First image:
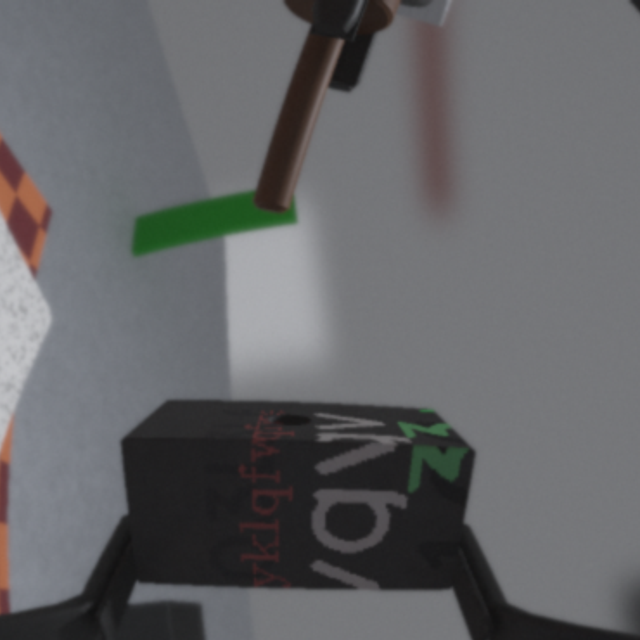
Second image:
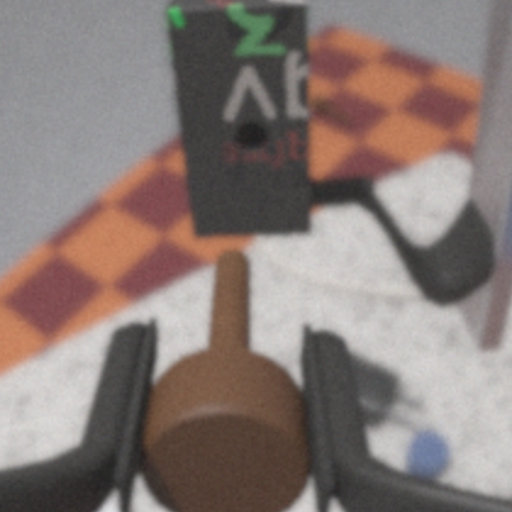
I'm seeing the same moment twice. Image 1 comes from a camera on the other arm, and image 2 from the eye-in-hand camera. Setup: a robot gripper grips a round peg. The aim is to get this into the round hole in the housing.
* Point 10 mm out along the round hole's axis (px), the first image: (293, 338)
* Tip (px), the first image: (269, 210)
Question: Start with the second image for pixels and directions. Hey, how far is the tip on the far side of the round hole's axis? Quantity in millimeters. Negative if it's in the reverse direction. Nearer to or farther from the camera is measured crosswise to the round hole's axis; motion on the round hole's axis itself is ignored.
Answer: 3.9
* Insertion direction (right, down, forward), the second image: [-0.01, -0.68, 0.74]
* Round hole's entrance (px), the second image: (252, 137)
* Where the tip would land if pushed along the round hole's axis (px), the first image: (260, 415)
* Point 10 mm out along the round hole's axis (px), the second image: (249, 171)
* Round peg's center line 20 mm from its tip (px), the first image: (315, 65)
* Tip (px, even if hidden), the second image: (232, 262)
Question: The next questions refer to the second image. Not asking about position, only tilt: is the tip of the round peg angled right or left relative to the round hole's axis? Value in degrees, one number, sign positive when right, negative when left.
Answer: -1
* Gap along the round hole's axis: 25.6 mm
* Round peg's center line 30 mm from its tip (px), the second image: (226, 416)
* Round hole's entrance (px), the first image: (290, 419)
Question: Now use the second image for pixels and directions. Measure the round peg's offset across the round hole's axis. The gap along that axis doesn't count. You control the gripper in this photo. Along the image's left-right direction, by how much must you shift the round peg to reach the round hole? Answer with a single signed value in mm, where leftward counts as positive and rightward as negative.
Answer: -1.1 mm
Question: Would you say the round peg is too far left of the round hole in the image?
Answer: Yes
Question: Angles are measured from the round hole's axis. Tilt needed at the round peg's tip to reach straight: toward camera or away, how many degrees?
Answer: Toward, 12°
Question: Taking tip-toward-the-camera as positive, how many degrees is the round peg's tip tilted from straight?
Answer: -12 degrees
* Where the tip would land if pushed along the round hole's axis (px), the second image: (242, 159)
